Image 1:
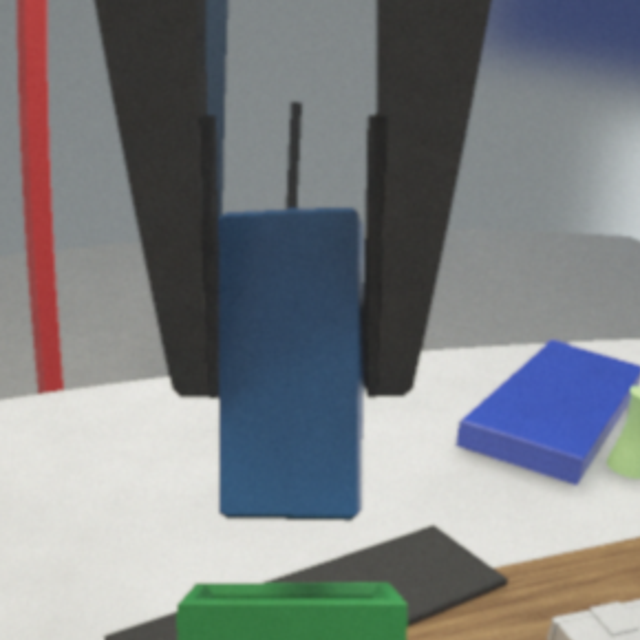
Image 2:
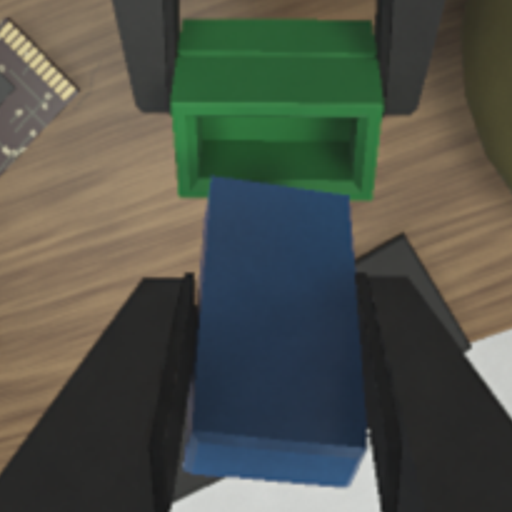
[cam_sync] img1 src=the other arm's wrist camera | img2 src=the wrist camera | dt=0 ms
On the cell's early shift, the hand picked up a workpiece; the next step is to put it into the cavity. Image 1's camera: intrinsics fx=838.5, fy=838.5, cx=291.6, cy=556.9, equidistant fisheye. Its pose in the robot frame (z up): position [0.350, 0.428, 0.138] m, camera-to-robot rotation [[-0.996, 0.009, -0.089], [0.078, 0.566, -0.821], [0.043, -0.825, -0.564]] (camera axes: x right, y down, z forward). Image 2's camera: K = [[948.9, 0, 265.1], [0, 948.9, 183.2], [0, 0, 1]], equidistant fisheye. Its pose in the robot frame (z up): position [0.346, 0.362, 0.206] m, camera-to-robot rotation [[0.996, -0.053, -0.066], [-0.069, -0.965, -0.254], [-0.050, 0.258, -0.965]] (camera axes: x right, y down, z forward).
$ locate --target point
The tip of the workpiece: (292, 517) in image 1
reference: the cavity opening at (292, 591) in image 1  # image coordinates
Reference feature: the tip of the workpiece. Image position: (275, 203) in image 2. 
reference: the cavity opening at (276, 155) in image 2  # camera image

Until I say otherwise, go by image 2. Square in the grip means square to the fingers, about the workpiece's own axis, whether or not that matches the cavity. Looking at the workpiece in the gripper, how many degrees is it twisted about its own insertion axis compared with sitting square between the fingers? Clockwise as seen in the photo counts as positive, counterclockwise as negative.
10°
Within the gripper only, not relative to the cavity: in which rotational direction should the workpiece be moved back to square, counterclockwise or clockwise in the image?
Counterclockwise
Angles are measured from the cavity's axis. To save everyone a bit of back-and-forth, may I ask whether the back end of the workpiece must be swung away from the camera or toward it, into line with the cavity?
Away
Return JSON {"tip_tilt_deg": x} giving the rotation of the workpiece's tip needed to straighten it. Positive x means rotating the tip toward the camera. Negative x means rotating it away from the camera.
{"tip_tilt_deg": 3}
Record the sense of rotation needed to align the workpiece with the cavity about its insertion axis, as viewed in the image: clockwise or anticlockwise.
anticlockwise
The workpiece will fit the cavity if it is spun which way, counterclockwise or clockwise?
counterclockwise
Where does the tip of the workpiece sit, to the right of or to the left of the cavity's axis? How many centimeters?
0.01 cm left
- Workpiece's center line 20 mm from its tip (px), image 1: (292, 380)
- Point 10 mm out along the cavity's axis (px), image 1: (292, 523)
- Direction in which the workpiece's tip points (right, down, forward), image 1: [0.00, 0.99, 0.15]
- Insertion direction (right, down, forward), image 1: [0.00, 1.00, 0.10]
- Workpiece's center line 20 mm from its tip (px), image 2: (275, 305)
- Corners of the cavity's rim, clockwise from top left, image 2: (194, 121), (358, 123), (352, 186), (198, 185)
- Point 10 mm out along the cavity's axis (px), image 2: (276, 200)
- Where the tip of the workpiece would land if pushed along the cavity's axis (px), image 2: (275, 153)
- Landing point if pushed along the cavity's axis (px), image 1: (292, 591)
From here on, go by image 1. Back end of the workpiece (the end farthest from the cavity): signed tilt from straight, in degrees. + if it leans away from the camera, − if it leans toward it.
-3°
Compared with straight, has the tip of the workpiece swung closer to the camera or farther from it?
farther
